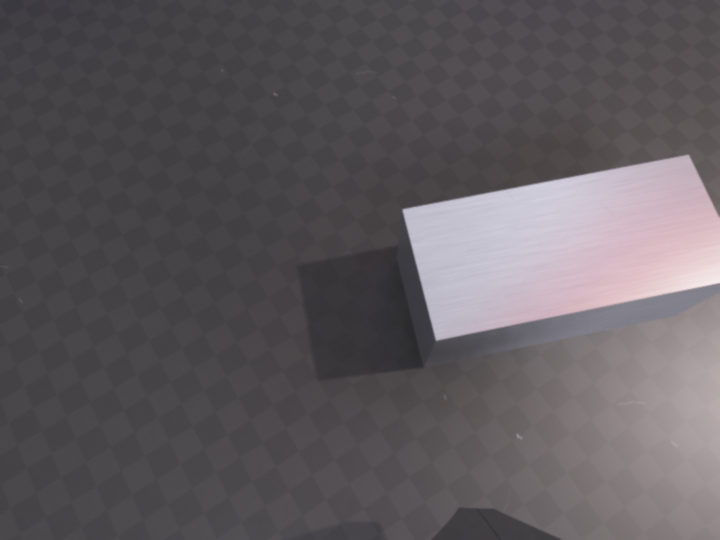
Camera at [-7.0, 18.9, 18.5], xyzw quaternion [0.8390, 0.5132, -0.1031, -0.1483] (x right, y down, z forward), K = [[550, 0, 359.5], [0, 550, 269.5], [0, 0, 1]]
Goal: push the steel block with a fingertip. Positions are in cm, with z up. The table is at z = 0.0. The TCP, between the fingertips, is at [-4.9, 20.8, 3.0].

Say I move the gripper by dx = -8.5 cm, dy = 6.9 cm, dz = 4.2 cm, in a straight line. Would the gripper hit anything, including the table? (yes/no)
no
